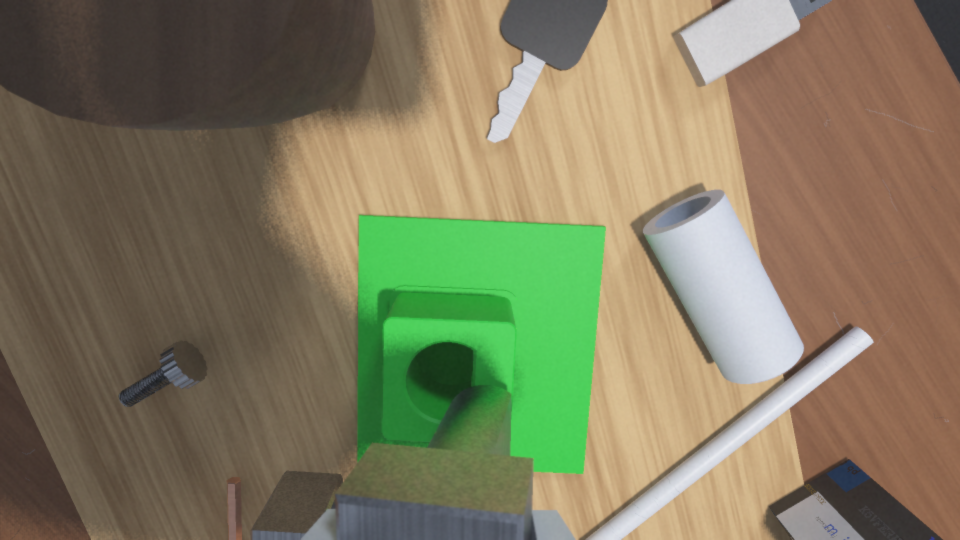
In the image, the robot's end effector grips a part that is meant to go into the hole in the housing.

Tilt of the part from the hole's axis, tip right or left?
Right

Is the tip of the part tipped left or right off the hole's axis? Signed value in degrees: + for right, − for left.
10

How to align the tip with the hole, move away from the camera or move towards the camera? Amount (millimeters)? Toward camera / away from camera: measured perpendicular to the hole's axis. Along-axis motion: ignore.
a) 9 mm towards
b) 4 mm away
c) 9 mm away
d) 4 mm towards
a

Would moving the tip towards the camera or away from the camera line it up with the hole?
Towards

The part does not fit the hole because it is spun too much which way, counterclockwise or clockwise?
counterclockwise

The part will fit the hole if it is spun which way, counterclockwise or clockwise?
clockwise

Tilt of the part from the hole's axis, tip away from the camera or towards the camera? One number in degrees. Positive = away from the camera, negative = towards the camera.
1
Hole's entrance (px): [447, 383]
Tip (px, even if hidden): [487, 422]
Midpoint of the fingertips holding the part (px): [443, 532]
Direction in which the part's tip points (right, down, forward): [0.18, -0.19, 0.97]
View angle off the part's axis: 27°
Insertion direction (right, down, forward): [0.00, -0.21, 0.98]
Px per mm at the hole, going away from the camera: 3.5
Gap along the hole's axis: 3 mm
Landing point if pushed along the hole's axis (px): [487, 416]
